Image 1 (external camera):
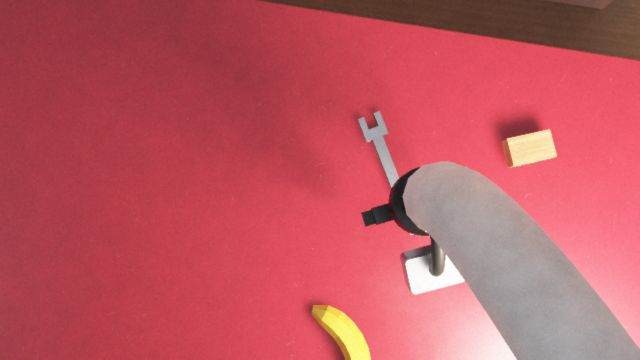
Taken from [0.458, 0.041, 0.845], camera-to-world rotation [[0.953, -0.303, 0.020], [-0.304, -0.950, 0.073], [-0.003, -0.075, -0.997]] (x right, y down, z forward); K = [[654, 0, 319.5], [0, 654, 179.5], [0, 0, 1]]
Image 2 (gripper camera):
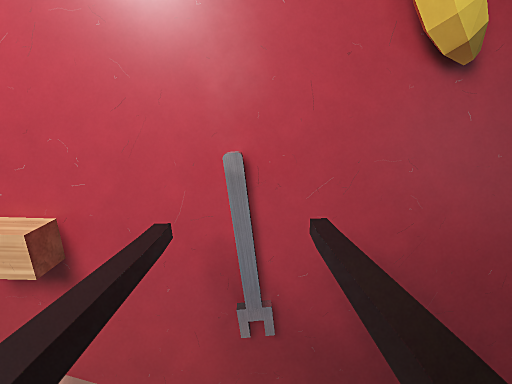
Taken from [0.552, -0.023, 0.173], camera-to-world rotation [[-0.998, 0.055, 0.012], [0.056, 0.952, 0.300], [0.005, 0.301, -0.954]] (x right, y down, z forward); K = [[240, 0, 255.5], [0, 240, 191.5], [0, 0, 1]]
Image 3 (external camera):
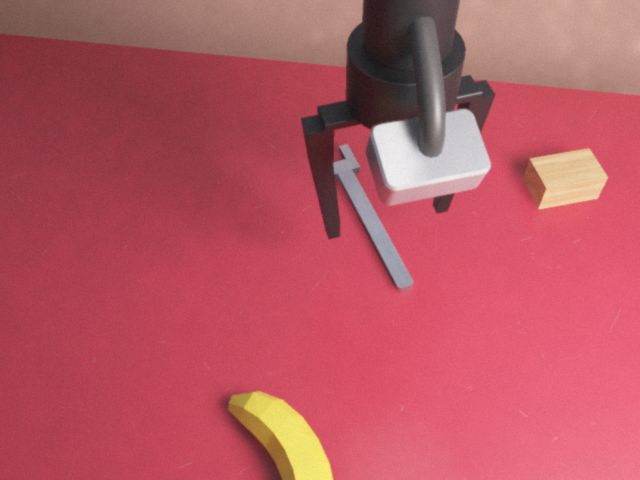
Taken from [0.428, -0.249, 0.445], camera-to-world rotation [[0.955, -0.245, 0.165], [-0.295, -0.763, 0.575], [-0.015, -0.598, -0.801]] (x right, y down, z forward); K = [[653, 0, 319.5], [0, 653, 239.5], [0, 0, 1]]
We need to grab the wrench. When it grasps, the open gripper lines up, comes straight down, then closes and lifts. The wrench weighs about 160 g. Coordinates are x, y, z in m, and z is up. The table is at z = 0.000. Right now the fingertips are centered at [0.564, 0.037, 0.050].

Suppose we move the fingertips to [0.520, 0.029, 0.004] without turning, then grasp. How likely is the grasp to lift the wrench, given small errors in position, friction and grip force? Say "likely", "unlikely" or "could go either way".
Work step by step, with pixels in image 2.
Open fingertips: [249, 190] and [355, 186]
Their height above the table: 0.004 m
Way in: a finger hits the wrench at [235, 185].
Answer: unlikely
